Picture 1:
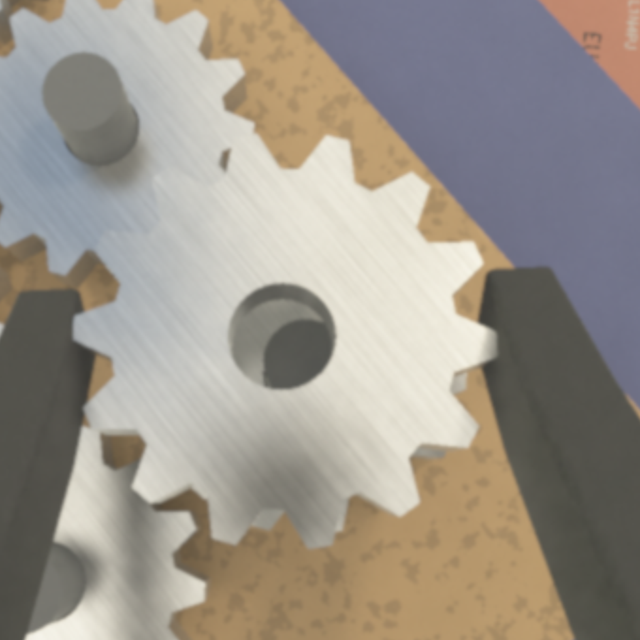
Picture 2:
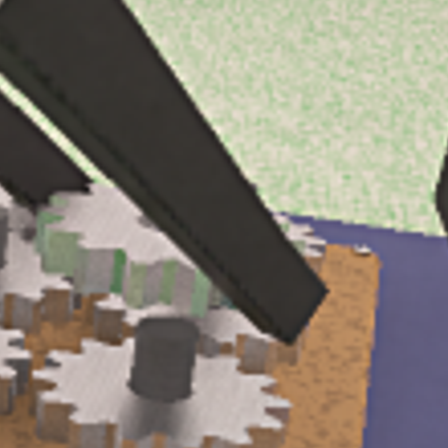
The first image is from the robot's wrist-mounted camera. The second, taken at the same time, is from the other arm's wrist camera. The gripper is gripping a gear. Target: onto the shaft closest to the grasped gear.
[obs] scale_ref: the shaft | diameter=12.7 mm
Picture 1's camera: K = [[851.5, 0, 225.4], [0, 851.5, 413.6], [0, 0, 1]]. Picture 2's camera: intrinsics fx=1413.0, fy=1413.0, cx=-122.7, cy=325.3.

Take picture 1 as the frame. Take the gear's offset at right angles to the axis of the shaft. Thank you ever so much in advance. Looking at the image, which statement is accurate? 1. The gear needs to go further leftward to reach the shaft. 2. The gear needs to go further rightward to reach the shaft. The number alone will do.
2

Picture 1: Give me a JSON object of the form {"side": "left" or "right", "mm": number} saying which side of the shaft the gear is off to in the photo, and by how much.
{"side": "left", "mm": 3}
